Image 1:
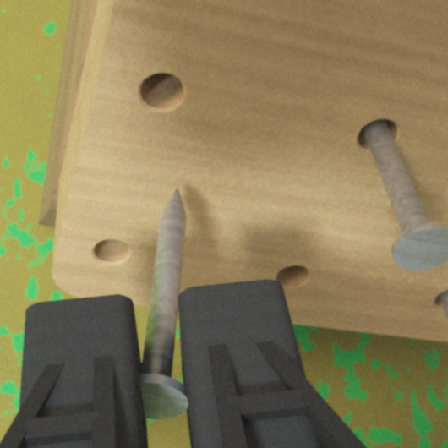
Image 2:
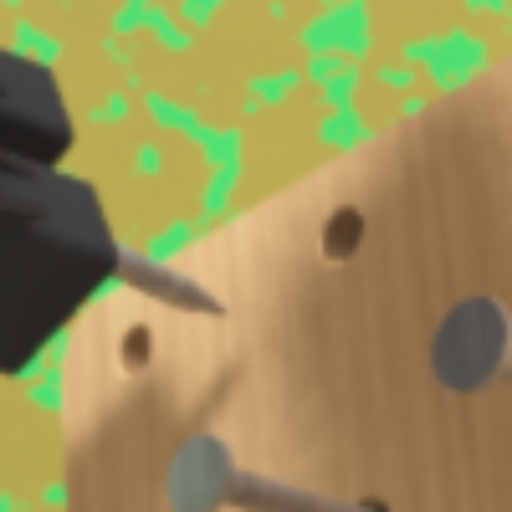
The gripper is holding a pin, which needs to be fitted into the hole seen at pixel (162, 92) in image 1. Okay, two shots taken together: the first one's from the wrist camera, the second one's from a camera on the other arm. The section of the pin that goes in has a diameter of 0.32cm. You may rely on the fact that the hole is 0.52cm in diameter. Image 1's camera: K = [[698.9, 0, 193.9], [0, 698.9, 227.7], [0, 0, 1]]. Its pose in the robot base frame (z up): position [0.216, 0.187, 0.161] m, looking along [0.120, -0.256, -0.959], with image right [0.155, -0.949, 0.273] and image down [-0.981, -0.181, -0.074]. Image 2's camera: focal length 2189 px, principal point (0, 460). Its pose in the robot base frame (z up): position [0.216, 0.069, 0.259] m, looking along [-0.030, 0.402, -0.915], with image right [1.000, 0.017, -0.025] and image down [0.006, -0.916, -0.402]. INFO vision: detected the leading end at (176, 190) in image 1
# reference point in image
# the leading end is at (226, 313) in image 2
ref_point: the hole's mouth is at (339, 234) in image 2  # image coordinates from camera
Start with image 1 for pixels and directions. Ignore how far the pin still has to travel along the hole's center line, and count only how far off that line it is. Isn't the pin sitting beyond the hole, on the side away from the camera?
Yes
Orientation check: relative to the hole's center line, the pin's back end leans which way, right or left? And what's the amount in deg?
Left, 8 degrees
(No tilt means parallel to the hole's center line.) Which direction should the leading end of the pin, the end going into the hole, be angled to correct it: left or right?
left
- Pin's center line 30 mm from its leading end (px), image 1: (153, 395)
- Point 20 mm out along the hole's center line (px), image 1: (171, 208)
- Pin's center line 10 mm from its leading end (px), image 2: (144, 274)
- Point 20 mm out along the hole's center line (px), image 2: (180, 169)
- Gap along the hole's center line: 4.3 mm
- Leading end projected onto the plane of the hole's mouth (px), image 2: (259, 325)
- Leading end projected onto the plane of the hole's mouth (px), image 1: (174, 168)
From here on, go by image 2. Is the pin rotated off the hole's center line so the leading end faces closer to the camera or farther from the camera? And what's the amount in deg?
Closer, 7 degrees
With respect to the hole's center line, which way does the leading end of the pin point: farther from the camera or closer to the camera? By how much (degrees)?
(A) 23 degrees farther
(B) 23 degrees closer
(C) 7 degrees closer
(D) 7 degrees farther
C
